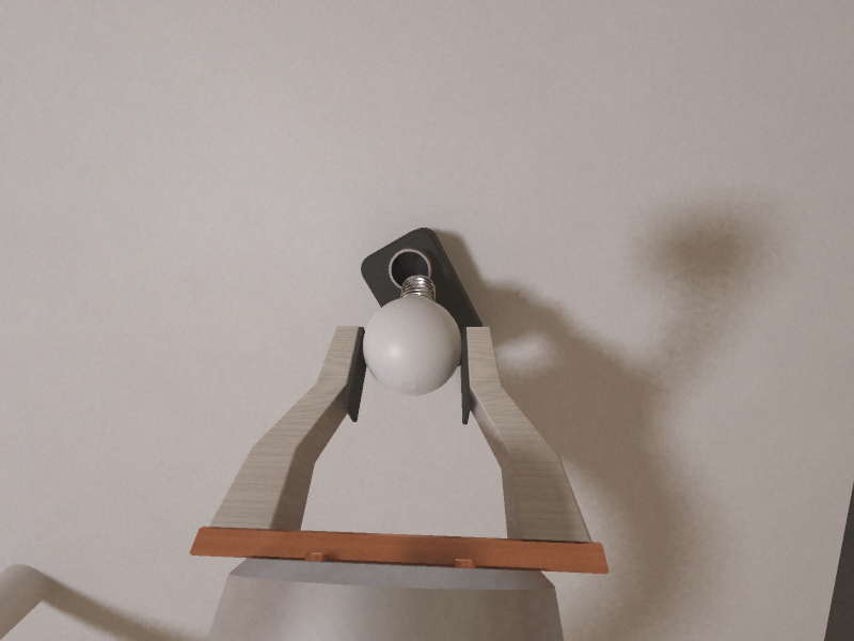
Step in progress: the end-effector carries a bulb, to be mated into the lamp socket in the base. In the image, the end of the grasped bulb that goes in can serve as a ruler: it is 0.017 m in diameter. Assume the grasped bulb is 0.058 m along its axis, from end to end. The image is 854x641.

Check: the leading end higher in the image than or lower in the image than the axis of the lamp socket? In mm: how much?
lower, 8.3 mm

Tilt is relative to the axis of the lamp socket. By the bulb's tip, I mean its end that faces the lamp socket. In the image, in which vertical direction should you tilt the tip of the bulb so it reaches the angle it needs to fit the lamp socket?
Down

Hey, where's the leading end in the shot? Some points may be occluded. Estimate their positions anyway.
(418,288)

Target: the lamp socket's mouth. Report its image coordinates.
(409,270)

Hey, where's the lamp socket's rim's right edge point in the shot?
(428,270)

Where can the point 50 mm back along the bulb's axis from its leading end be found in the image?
(410,366)

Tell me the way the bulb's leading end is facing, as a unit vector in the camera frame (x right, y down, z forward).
[0.04, -0.65, 0.76]

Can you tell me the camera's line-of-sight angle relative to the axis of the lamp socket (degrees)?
12°

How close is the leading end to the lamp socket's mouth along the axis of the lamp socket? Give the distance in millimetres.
Hard to tell when looking along the axis: roughly 0 to 8 mm. A look from the side would help.

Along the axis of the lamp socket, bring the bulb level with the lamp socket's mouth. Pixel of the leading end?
(419,287)

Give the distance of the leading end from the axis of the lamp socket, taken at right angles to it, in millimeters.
9.6 mm
